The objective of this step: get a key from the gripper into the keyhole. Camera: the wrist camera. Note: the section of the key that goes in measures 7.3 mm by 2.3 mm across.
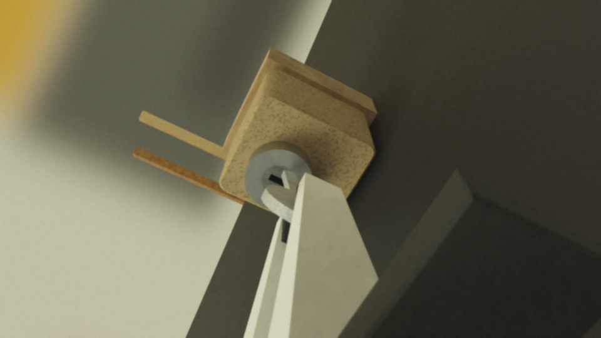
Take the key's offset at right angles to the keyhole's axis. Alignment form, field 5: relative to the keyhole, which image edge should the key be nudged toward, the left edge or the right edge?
Left edge
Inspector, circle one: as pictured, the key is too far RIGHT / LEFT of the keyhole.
Right
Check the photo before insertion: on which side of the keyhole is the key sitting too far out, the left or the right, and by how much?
The right, 4.5 mm
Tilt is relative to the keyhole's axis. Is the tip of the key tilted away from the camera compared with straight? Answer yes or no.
yes
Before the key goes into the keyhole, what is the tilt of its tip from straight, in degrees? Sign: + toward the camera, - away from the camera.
-13°
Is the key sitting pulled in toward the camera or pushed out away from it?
Pulled in toward the camera, 4.5 mm.
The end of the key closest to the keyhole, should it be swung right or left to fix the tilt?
It should be swung right.
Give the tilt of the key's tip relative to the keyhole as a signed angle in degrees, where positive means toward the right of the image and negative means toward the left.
-5°
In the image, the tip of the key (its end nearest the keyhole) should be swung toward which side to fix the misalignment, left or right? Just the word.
right
